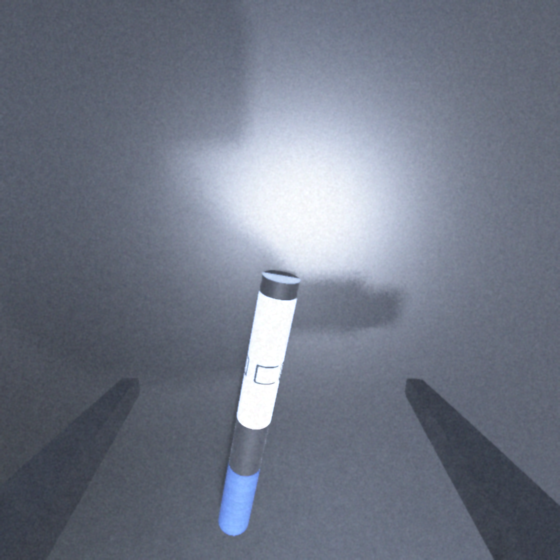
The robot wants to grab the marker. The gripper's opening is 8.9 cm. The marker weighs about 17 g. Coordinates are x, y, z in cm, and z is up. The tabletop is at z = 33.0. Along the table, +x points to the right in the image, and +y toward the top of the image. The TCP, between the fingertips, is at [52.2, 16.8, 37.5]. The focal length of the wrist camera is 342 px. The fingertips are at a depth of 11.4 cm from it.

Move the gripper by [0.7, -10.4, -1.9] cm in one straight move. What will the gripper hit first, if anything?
Nothing
